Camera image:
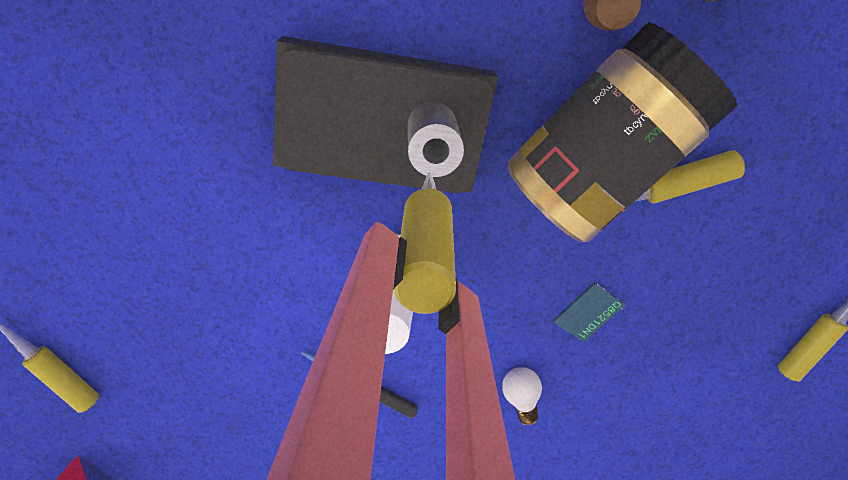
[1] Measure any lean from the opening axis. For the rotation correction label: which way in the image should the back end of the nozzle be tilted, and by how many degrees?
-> Right, 3°

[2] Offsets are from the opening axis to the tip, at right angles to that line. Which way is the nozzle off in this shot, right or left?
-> It's off to the left.

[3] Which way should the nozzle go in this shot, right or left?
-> It should go right.

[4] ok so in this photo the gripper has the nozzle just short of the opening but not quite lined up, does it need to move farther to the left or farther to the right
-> farther to the right

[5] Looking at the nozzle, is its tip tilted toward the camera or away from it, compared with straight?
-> away

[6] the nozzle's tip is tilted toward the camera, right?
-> no

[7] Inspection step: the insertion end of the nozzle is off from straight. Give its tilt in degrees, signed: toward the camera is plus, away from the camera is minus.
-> -3°

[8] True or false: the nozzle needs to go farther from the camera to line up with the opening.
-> True
